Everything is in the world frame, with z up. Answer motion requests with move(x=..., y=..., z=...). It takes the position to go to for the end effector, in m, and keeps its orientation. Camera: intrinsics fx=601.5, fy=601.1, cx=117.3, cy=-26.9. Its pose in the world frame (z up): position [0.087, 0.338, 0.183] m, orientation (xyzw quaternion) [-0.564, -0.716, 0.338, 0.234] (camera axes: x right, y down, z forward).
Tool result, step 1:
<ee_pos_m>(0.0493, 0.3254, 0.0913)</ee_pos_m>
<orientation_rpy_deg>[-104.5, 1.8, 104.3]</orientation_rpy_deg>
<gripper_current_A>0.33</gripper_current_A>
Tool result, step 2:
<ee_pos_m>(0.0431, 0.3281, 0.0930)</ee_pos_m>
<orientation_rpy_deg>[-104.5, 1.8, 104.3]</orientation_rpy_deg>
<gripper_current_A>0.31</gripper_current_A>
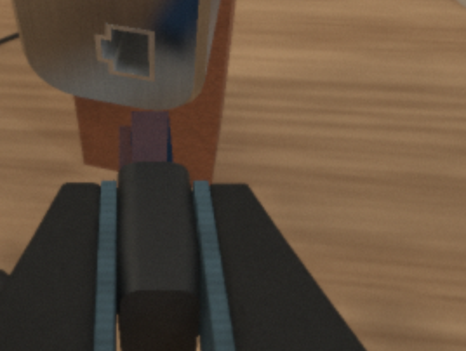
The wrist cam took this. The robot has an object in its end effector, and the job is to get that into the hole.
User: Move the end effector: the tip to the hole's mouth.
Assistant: move(x=0.0317, y=0.3220, z=0.1014)
